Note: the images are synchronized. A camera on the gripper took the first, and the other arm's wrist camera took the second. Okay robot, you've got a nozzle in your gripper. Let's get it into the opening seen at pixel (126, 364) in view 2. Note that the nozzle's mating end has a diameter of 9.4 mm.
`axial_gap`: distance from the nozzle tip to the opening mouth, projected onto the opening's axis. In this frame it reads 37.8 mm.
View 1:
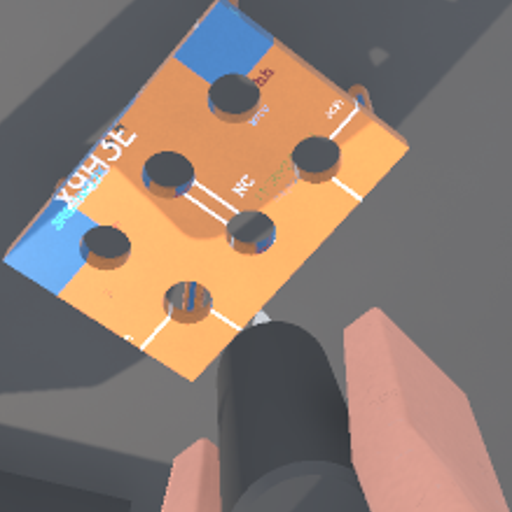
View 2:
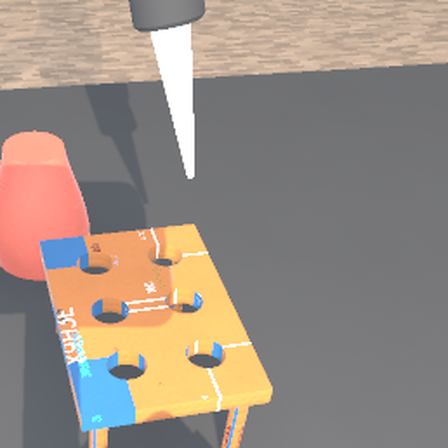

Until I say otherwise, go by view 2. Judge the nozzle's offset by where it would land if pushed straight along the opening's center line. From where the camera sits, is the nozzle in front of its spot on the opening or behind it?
behind
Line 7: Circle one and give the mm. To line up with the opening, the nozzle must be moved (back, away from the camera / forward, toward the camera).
Forward, toward the camera, 31.1 mm
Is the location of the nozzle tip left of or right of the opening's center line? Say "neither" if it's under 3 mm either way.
right
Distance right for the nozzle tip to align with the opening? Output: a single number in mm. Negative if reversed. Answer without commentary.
-12.9
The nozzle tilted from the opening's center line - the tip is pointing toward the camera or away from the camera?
toward
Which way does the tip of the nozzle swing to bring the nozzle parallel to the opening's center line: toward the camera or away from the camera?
away
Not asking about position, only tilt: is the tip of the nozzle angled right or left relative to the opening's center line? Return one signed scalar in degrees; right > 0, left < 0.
+14
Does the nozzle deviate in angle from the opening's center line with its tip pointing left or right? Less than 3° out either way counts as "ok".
right
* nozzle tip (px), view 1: [260, 316]
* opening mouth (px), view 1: [105, 248]
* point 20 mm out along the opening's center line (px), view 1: [91, 298]
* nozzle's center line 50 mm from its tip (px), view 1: [280, 410]
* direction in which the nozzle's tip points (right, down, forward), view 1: [-0.12, -0.03, 0.99]
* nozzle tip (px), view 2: [191, 176]
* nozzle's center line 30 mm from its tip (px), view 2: [173, 46]
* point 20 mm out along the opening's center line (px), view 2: [129, 307]
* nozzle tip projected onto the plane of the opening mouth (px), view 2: [178, 292]
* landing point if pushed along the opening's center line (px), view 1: [260, 218]
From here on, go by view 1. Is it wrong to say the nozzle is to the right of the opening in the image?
No
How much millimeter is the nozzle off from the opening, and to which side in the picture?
31.6 mm to the right
